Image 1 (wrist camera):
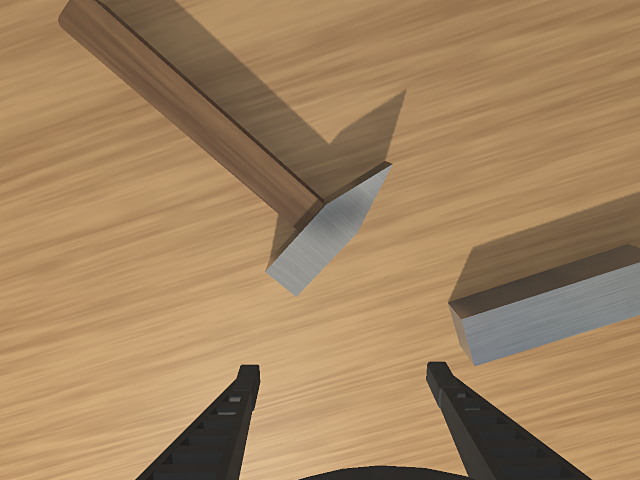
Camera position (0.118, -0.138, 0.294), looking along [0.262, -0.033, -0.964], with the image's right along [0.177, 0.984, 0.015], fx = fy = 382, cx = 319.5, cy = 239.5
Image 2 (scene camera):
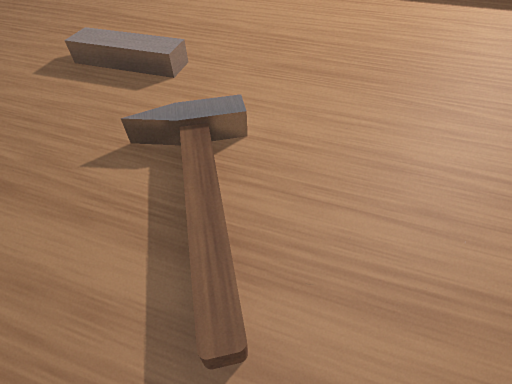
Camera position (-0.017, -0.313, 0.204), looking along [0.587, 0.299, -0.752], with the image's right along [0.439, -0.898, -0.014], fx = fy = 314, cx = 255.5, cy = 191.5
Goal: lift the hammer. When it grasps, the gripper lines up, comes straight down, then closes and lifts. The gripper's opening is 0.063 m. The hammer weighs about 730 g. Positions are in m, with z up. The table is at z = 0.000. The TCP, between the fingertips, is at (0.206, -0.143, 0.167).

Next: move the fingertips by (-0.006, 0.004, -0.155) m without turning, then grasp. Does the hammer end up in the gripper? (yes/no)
no

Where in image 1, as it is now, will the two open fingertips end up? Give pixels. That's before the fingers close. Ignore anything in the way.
(291, 243) and (373, 242)

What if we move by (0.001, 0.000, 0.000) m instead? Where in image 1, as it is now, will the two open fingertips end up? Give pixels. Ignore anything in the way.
(260, 375) and (426, 373)

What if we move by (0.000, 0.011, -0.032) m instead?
(293, 327) and (430, 325)
